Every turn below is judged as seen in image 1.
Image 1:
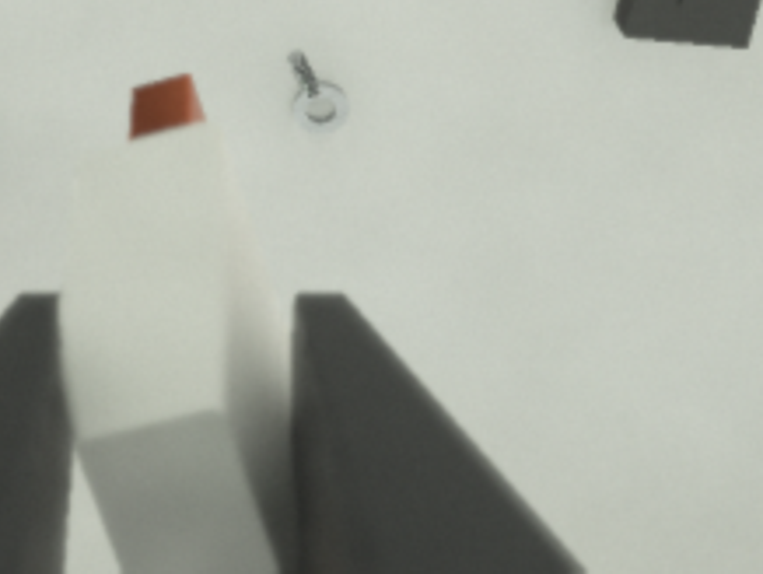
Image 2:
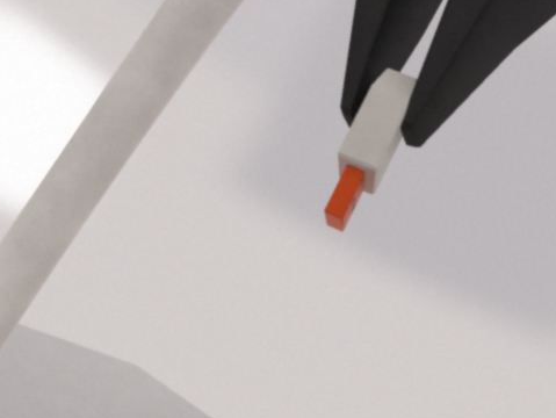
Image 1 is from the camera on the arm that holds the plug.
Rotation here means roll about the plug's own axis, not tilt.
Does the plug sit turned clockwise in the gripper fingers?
No
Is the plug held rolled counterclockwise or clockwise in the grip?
Counterclockwise
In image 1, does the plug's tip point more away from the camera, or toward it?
Away
